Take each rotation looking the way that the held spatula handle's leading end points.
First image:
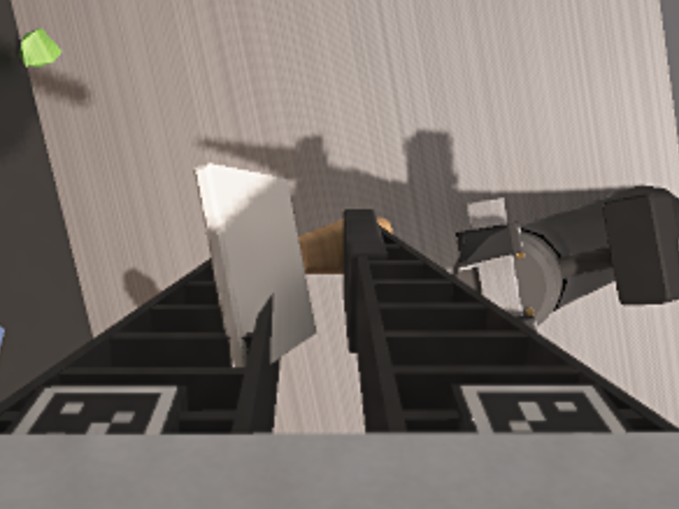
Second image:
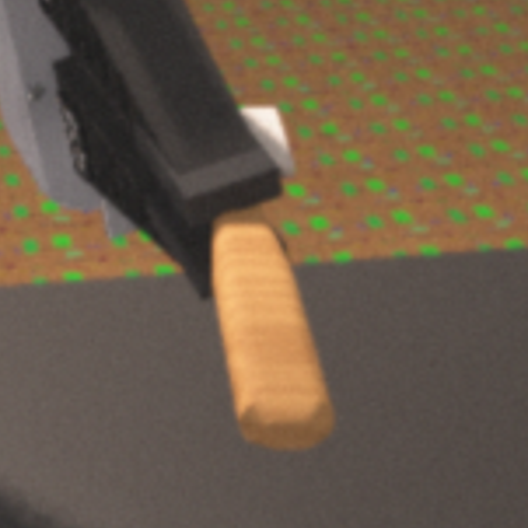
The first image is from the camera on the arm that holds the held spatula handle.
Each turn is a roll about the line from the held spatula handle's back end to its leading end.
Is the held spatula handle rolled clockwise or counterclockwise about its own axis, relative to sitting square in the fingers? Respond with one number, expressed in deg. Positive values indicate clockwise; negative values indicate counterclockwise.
-11.4
